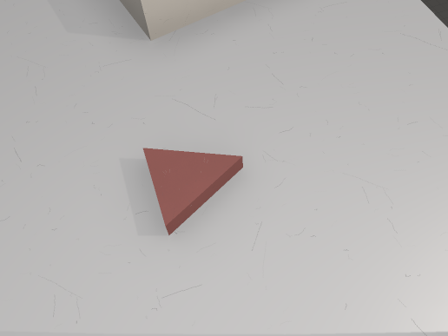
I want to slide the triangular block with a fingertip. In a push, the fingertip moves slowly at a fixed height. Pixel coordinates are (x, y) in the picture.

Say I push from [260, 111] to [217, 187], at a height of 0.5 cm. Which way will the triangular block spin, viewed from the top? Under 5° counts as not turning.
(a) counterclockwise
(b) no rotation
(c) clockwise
c
